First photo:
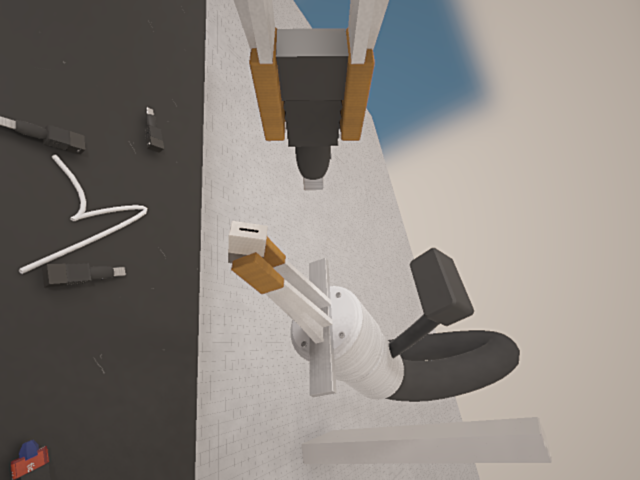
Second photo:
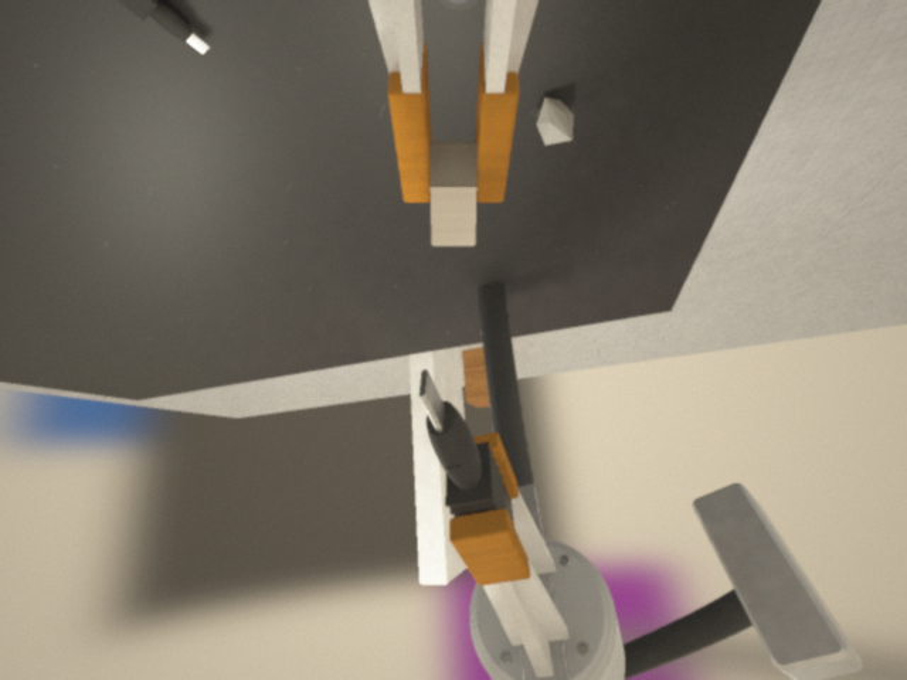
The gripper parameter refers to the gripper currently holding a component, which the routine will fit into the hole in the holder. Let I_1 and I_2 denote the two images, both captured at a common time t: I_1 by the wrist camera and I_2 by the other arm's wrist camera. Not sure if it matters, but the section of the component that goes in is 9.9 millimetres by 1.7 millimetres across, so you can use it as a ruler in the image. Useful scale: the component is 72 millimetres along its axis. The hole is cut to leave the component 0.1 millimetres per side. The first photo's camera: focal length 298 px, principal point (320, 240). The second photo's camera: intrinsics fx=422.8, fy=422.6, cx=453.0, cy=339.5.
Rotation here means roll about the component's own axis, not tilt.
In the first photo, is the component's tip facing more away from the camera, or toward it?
Away
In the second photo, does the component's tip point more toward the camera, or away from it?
Toward
